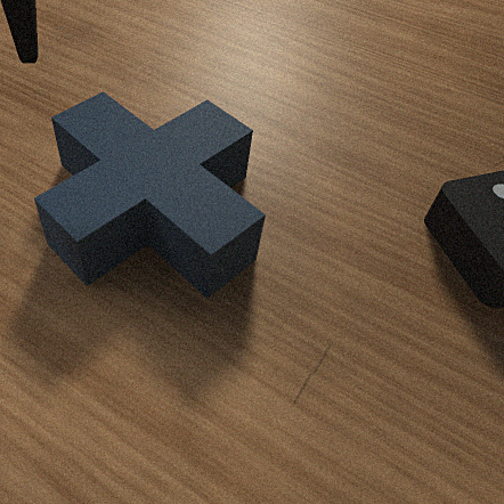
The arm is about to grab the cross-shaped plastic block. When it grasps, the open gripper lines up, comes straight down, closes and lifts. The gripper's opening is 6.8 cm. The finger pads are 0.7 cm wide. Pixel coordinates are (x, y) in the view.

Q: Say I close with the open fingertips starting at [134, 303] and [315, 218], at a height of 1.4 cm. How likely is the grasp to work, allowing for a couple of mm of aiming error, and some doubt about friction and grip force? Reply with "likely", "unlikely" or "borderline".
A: borderline
